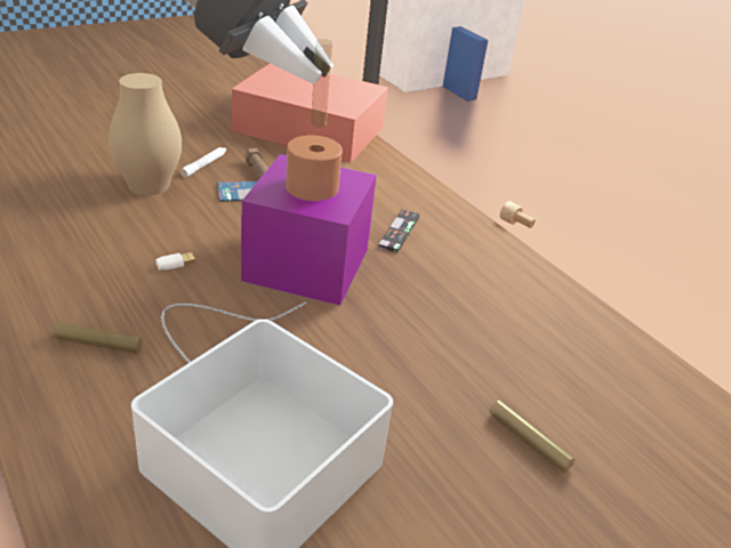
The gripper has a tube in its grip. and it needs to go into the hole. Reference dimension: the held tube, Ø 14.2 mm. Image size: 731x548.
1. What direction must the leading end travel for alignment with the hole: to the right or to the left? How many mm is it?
0 mm

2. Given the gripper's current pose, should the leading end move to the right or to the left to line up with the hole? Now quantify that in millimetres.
0 mm

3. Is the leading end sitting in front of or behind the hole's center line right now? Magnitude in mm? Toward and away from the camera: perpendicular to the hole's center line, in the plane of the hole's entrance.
Unclear from this view: probably between 2 mm in front and 8 mm behind. I'd look again from closer, or from another side.

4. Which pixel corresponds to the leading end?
(318, 124)

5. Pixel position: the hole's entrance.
(316, 148)

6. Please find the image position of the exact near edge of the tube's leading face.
(318, 127)

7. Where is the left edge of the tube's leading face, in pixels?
(311, 123)

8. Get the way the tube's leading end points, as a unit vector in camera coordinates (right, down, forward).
[-0.10, 0.81, 0.58]

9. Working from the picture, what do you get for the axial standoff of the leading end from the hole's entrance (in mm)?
24 mm

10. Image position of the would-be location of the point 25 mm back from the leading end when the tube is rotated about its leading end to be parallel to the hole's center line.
(320, 97)

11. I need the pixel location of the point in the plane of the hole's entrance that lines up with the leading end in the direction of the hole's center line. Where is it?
(316, 148)
